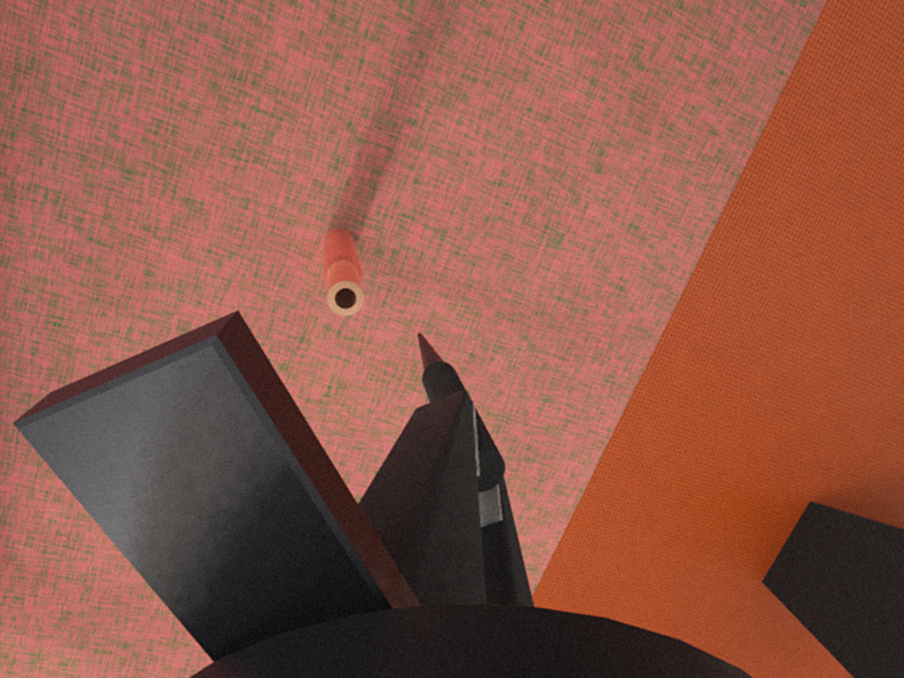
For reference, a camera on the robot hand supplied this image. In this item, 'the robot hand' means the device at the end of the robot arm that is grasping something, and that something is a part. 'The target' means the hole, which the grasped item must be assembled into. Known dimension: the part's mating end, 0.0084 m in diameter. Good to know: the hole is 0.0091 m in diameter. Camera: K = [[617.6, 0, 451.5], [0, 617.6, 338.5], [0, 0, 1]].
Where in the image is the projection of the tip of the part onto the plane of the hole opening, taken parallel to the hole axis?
x=405, y=304
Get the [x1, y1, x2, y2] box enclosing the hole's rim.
[334, 288, 356, 308]
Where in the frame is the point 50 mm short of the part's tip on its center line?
x=444, y=388
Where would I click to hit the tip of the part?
x=419, y=334
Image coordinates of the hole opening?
x=345, y=298
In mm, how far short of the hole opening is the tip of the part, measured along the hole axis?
Unclear when looking along the axis: roughly 25 to 52 mm. A look from the side would settle it.
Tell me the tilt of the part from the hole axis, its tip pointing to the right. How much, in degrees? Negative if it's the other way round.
0.0
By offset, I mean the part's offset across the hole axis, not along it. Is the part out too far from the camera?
Yes
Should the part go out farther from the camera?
No
